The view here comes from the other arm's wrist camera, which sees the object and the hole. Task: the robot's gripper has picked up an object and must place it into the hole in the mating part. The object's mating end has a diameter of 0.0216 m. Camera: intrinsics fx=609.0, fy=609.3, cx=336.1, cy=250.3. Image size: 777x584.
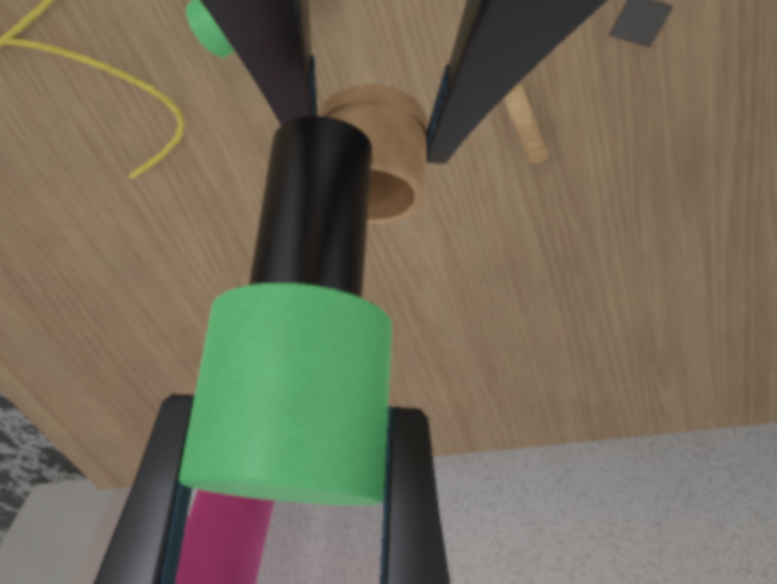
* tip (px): (322, 148)
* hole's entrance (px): (366, 196)
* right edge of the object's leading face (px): (372, 153)
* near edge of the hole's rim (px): (371, 169)
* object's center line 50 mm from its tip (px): (295, 379)
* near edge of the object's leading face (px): (323, 116)
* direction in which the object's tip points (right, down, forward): [0.09, -0.89, 0.44]
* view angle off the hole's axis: 58 degrees
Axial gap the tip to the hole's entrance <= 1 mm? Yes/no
yes
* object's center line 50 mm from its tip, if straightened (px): (295, 379)
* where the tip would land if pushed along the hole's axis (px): (322, 147)
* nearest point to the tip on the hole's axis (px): (366, 196)
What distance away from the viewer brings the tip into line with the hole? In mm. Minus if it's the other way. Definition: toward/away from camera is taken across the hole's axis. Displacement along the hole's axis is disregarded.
+17.8
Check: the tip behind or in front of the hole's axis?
in front
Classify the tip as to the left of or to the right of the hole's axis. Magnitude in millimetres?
left, 11.0 mm
